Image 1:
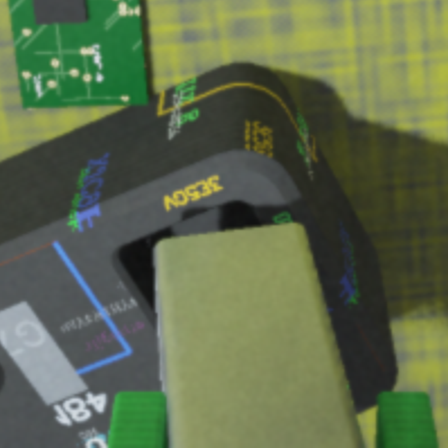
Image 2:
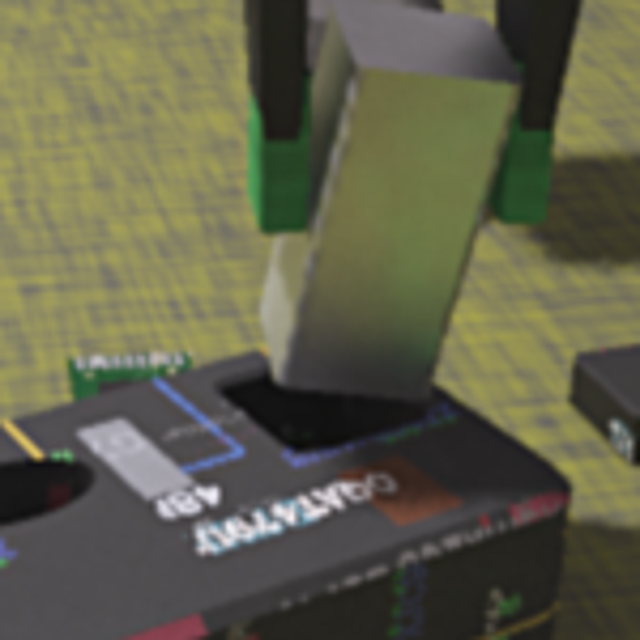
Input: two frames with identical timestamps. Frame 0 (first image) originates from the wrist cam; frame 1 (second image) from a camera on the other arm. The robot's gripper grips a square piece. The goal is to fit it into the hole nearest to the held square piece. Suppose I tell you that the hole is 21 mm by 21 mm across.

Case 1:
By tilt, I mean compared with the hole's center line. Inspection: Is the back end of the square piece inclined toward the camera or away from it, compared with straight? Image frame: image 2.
The back end is inclined 2° toward the camera.
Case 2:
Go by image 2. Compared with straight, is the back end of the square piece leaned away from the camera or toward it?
Toward the camera
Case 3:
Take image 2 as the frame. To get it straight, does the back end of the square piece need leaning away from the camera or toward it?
Away from the camera
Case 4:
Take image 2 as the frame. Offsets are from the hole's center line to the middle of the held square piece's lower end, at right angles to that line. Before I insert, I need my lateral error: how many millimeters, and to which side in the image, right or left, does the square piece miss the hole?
2 mm, right
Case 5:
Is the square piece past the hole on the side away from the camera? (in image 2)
Yes
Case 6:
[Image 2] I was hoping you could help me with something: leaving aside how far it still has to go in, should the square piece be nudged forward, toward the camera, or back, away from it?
forward
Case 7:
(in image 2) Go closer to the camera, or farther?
Closer.
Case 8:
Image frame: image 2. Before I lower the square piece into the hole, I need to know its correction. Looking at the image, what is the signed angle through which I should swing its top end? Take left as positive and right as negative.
10°
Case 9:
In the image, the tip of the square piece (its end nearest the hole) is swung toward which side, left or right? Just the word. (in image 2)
left
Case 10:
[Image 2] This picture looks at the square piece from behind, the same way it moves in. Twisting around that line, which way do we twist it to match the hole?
Counterclockwise.
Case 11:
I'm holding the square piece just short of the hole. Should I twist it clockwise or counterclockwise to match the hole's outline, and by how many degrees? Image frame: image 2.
Counterclockwise, 26 degrees.
